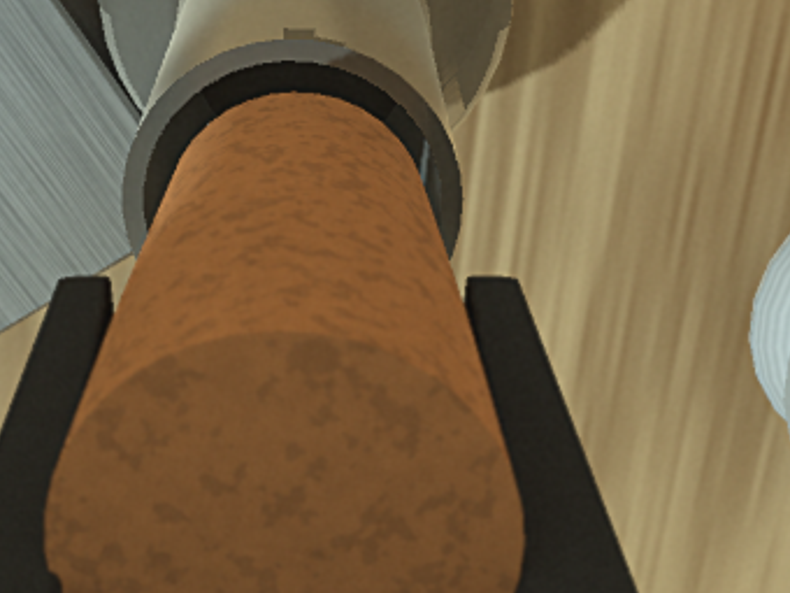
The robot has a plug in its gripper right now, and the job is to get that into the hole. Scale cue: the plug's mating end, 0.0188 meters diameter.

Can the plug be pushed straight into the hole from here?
Yes. It's lined up and straight, so guide it straight in.
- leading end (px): (296, 218)
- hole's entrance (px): (292, 206)
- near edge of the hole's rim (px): (300, 61)
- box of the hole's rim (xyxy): [143, 60, 441, 340]
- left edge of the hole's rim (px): (143, 197)
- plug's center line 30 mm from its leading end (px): (287, 449)
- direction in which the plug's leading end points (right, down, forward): [0.01, -0.42, 0.91]
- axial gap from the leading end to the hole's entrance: 1 mm
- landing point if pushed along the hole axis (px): (297, 210)
